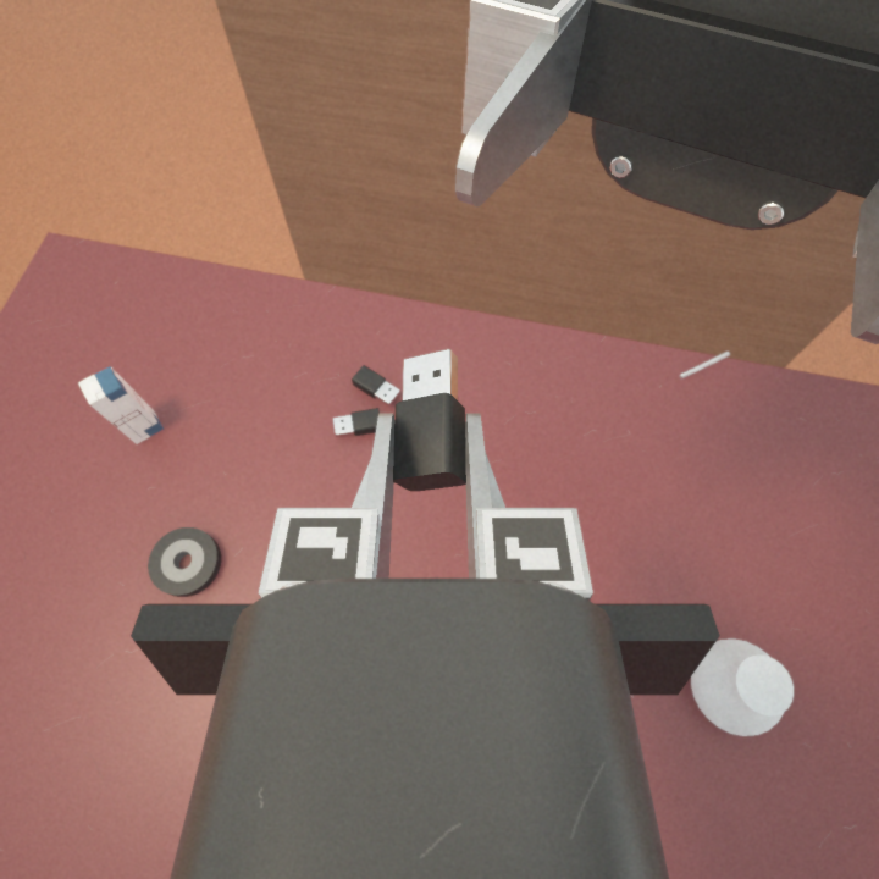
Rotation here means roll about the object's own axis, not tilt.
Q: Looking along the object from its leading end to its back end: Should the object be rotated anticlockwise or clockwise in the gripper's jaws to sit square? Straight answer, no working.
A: Anticlockwise

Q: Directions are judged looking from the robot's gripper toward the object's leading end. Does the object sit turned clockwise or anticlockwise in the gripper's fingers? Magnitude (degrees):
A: 25° anticlockwise

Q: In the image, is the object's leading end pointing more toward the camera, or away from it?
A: Away

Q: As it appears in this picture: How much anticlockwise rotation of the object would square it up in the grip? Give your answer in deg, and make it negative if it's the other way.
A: -25
